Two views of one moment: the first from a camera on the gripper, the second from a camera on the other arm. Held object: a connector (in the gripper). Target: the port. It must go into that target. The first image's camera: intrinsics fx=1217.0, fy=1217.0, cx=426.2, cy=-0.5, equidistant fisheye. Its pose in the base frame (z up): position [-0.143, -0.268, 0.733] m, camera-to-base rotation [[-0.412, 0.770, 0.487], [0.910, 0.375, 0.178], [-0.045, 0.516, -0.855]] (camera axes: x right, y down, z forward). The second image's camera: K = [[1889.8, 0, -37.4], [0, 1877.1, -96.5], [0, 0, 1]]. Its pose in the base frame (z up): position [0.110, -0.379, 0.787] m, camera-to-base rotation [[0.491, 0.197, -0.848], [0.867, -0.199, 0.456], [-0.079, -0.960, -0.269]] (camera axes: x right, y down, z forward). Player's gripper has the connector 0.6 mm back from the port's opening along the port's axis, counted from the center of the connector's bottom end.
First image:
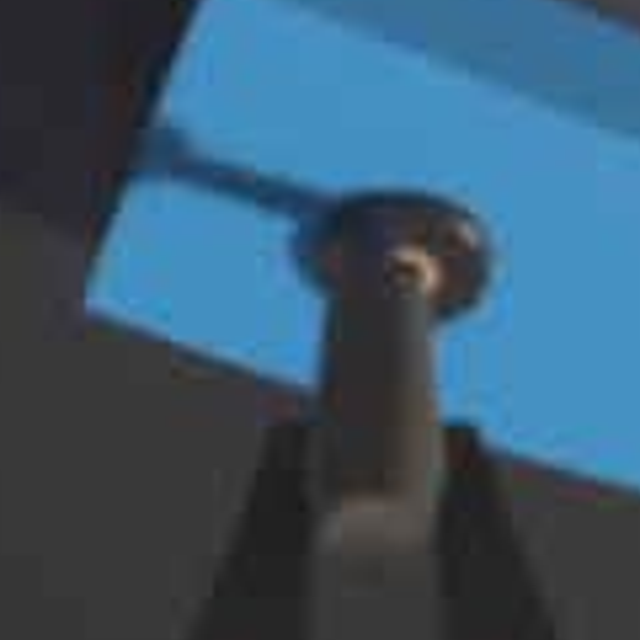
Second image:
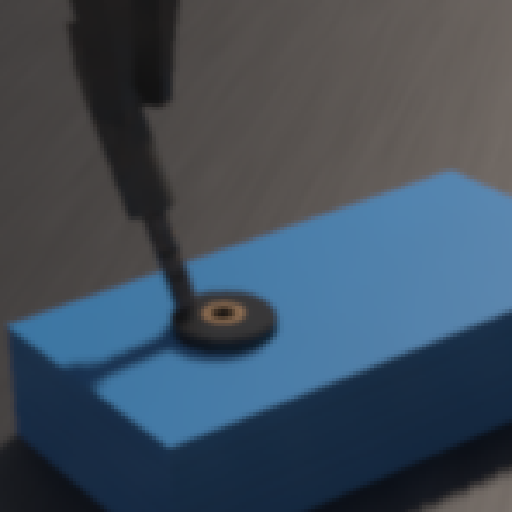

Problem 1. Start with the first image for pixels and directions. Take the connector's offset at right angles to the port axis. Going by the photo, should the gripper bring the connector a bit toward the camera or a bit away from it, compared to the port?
A bit away from the camera, 4.1 mm.

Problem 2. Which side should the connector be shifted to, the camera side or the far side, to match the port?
The far side, 4.1 mm.

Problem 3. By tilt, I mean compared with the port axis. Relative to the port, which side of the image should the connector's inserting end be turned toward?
Right

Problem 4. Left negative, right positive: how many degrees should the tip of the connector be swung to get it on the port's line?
2°

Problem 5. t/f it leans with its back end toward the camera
true

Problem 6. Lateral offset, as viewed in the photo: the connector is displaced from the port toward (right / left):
Left

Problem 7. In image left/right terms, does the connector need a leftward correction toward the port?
No
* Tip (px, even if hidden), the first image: [377, 239]
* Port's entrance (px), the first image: [402, 274]
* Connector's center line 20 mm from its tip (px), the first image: [375, 345]
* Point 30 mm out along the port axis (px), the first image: [374, 592]
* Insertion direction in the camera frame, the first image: [0.05, -0.52, 0.86]
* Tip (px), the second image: [188, 308]
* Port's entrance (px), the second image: [223, 313]
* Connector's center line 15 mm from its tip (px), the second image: [150, 204]
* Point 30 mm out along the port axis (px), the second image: [213, 107]
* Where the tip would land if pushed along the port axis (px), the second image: [188, 312]
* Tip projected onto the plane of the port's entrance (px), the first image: [377, 234]

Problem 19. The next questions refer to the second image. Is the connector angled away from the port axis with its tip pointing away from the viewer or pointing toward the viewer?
Toward

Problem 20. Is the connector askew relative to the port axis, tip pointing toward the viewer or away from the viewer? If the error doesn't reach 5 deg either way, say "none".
Toward
